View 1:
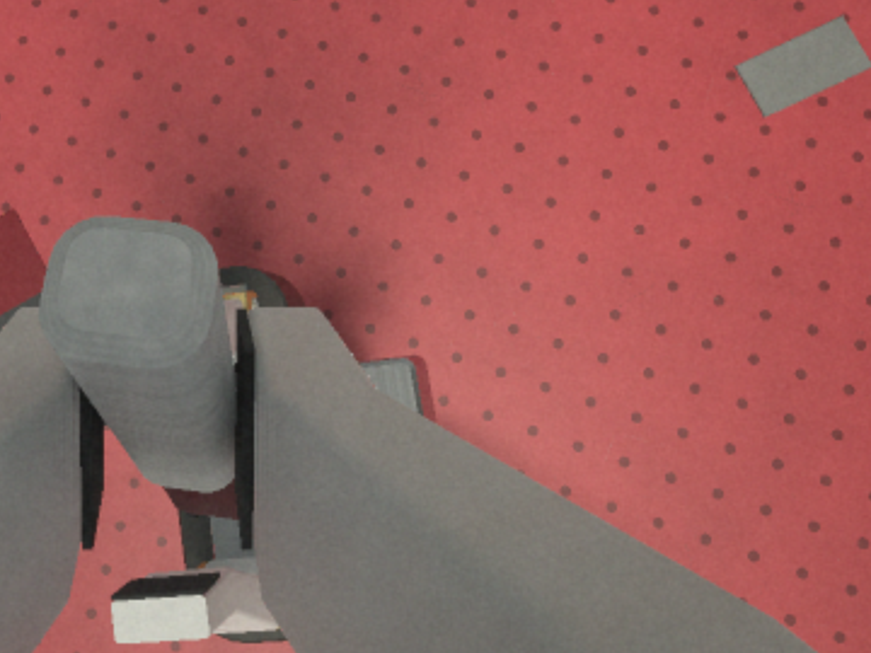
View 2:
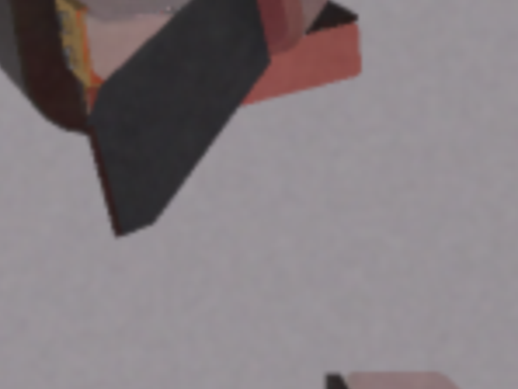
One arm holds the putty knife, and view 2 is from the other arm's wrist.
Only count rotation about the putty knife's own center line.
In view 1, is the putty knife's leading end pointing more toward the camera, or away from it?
away
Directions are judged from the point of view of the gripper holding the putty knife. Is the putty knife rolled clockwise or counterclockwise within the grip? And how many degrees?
clockwise, 8°
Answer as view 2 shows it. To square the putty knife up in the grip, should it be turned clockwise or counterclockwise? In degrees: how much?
clockwise, 8°
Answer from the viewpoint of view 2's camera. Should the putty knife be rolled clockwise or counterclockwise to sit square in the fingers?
clockwise
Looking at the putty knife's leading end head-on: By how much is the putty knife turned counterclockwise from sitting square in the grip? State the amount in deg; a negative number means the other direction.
+8
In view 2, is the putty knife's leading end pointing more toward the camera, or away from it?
toward
